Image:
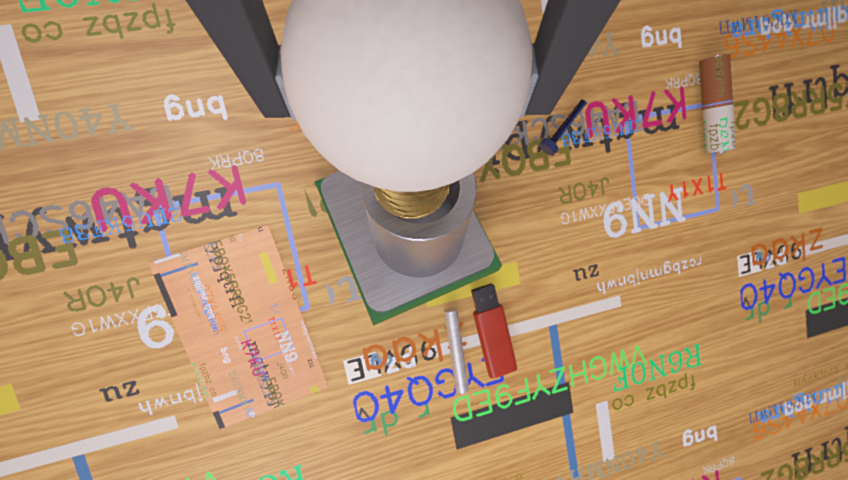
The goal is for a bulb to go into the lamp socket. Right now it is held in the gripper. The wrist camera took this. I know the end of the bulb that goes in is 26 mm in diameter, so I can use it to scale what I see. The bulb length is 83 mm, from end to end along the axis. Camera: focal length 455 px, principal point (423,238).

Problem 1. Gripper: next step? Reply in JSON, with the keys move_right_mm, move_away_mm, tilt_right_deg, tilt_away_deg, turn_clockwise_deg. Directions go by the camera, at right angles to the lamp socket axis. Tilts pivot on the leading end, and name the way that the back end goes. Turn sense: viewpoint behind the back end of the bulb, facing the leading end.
{"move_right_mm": 2.8, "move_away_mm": 1.0, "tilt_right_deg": 0, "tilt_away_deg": 2, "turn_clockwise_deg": 0}
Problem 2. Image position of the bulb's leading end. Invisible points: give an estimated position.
(411,184)
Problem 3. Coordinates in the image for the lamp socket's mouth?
(419,186)
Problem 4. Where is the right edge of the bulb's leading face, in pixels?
(446,184)
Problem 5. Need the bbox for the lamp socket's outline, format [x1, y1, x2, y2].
[379, 151, 459, 223]
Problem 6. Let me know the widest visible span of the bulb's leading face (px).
71 px
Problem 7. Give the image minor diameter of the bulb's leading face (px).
64 px
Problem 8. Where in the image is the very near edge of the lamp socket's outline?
(419,223)
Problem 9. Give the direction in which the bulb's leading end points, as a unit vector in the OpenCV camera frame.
[-0.01, 0.32, 0.95]
